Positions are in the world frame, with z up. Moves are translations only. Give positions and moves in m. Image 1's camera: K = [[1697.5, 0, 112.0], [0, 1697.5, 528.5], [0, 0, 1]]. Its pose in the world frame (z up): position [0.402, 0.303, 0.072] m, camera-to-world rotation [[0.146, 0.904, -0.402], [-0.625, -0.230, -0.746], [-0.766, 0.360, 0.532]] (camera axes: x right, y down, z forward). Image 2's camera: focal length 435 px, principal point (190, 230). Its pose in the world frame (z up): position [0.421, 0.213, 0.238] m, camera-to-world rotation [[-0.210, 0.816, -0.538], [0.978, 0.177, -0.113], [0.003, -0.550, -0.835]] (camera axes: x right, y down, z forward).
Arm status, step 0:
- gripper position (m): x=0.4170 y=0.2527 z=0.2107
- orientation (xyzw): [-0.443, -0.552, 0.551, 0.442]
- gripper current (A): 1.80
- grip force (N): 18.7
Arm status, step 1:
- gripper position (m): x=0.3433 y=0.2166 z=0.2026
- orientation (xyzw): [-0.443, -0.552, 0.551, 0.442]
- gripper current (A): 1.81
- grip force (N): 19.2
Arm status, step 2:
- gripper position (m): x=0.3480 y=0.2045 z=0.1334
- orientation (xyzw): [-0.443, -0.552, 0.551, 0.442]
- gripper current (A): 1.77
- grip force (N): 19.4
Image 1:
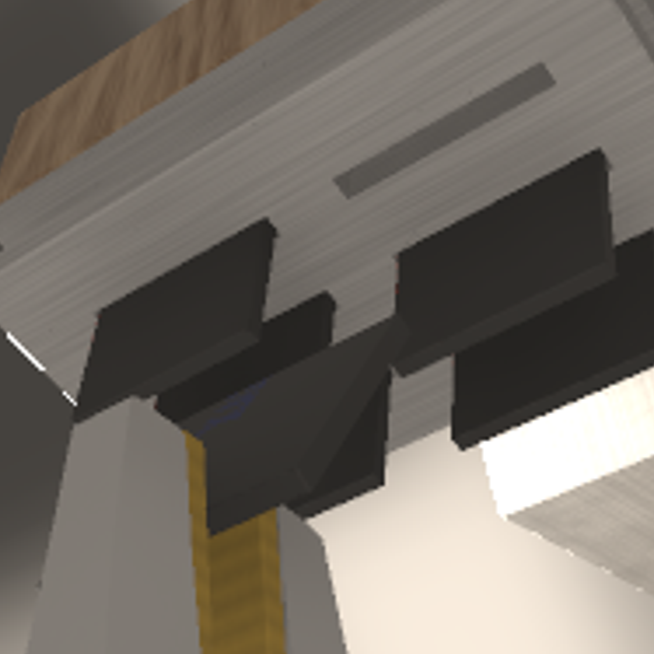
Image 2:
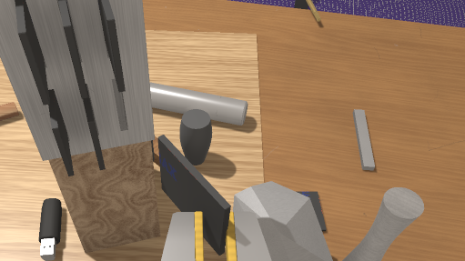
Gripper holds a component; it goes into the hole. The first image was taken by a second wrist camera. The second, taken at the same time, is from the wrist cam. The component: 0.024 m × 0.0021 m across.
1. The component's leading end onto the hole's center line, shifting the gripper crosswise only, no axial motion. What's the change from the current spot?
x=0.0033 y=-0.0064 z=-0.0100
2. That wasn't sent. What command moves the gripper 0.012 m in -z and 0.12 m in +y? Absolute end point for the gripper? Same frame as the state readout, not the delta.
x=0.3480 y=0.3245 z=0.1214
